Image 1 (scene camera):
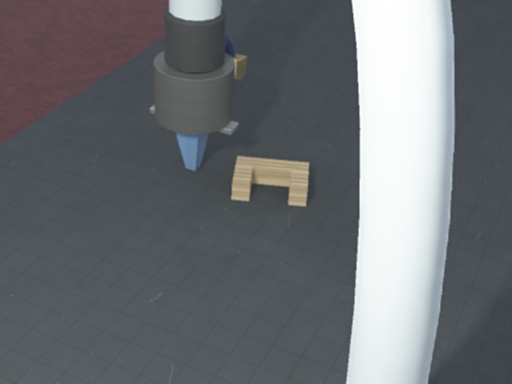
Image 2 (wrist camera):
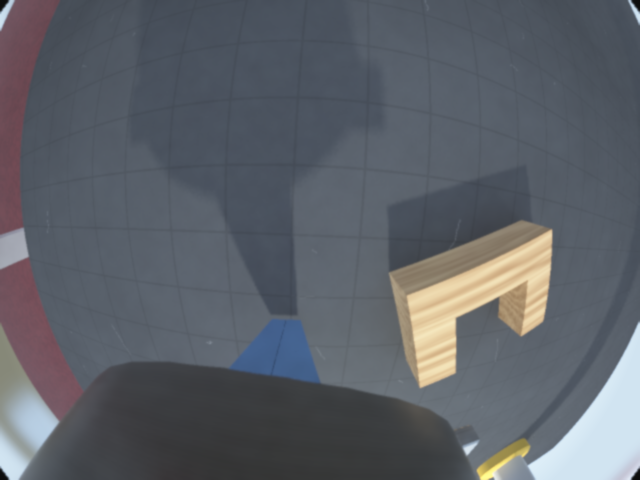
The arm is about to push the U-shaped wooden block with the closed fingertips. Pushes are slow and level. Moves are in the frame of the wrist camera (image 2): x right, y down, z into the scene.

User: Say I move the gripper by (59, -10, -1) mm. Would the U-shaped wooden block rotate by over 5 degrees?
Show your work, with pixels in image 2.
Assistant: The push goes from (286, 329) to (422, 303).
In image 2, it goes mostly right.
The center of mass is at (481, 293). Projected to the push's height, it's at (476, 289).
The push's line passes through the center of mass.
Pushing right, through the center of mass, slides it with almost no turn.
Answer: No
